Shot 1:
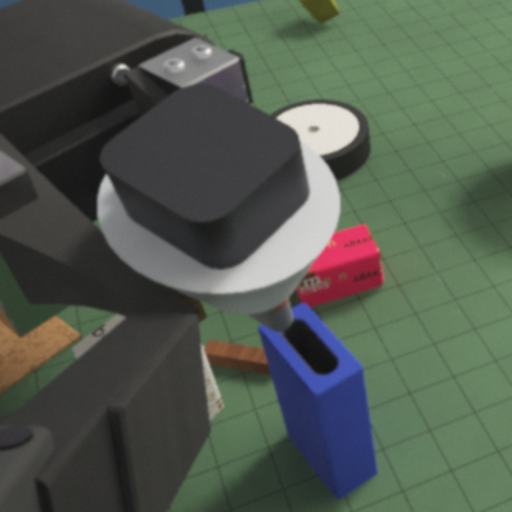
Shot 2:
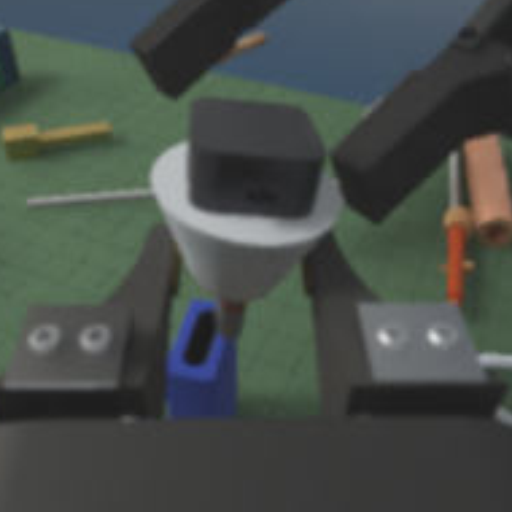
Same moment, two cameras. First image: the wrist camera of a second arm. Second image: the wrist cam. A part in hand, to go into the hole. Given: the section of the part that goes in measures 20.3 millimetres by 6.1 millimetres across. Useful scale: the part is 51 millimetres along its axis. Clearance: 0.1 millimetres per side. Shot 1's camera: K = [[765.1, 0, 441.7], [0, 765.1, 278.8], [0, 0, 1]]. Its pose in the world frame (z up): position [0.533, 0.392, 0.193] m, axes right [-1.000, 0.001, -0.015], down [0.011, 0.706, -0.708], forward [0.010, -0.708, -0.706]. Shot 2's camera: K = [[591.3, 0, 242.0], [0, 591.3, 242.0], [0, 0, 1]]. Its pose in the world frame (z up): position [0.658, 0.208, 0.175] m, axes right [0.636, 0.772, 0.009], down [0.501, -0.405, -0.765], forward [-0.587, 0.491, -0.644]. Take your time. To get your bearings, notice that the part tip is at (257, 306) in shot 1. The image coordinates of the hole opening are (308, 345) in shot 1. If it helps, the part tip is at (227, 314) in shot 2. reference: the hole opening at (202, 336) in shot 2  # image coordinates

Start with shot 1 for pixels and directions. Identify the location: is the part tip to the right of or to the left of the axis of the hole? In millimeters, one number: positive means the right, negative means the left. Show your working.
Tip at (257, 306), hole at (308, 345)
Gap along the axis ≈ 15.9 mm
Pushed straight in, it lands at (269, 351)
Its miss has a component of 39.4 px to the left
Scale that way ≈ 4.15 px/mm
Offset = 39.4 / 4.15 = 9.5 mm
Answer: -9.5
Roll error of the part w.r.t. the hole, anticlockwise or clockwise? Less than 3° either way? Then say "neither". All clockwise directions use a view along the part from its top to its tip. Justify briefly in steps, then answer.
Across its tip, its midline runs from (248, 315) to (265, 298)
Matched to the hole, that would run from (246, 313) to (268, 300)
So it's rolled about 17° anticlockwise
Answer: anticlockwise
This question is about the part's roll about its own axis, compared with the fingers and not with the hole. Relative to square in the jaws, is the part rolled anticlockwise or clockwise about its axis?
anticlockwise
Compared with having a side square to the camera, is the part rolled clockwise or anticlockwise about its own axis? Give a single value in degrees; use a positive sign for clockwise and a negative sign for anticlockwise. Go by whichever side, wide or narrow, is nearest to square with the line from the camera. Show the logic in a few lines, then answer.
Across its tip, its midline runs from (248, 315) to (265, 298)
Square to the camera, that would run from (245, 311) to (269, 302)
So it's rolled about 32° anticlockwise
Answer: -32
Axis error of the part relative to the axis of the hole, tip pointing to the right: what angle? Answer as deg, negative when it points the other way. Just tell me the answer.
2
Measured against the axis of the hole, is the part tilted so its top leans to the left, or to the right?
left
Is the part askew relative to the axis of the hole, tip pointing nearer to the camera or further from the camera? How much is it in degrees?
further, 9°
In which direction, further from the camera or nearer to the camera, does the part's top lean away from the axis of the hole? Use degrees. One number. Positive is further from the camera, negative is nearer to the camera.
-9
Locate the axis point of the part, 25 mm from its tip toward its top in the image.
(233, 239)
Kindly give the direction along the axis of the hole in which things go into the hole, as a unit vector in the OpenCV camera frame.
[0.02, 0.71, 0.71]
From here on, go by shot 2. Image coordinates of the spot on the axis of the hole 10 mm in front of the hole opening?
(201, 311)
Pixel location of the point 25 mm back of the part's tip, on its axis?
(239, 231)
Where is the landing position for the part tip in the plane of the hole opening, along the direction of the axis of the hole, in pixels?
(227, 354)
